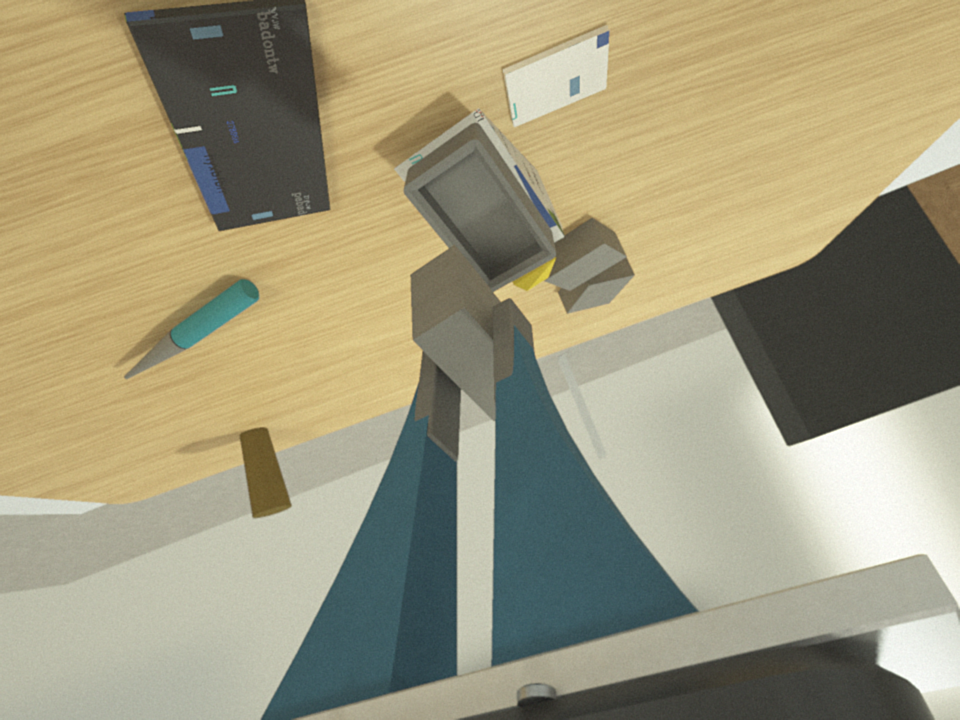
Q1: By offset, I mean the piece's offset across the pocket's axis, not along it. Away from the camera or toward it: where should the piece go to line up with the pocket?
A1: Toward it

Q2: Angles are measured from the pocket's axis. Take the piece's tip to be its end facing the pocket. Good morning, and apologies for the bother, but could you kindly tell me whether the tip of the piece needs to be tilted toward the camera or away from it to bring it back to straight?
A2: Toward

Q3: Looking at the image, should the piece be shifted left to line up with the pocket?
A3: No

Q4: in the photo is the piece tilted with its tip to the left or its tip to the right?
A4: left
